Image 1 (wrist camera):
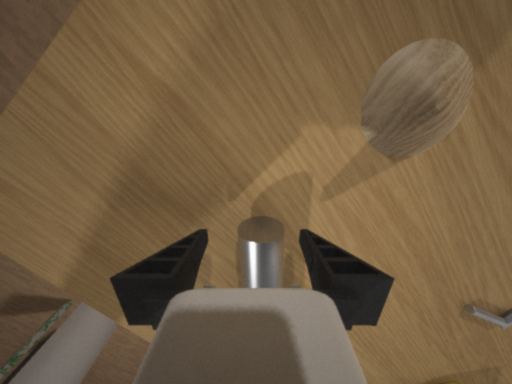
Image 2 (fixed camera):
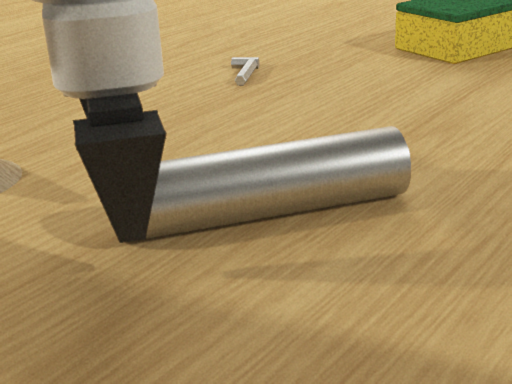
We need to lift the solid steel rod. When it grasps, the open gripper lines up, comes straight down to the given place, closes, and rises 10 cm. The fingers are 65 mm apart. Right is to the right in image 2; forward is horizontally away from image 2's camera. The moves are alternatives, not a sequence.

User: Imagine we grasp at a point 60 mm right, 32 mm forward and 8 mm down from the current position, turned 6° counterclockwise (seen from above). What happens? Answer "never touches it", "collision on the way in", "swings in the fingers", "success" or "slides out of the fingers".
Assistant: success

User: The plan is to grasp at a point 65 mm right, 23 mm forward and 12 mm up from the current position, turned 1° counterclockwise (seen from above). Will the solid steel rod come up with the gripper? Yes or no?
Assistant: No

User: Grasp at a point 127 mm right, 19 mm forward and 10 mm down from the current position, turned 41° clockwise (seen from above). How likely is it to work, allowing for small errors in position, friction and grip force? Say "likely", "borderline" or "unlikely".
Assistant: unlikely
